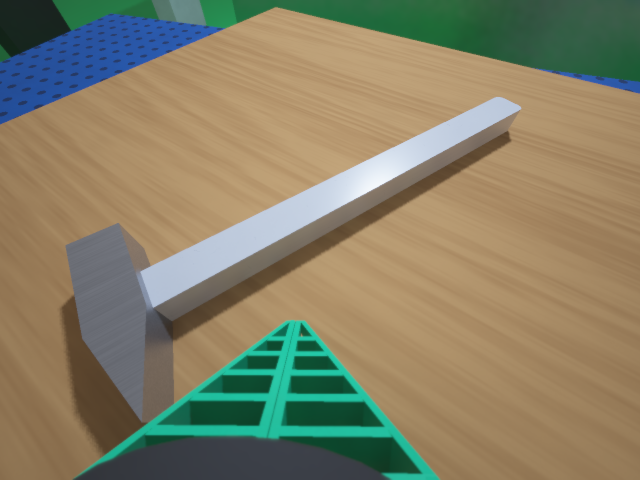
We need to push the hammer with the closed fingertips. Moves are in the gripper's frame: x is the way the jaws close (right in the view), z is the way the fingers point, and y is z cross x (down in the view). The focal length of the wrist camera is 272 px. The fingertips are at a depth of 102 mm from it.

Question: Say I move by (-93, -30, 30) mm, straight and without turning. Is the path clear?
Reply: No

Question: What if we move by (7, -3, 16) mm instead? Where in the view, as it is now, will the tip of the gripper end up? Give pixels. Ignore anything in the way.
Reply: (314, 298)
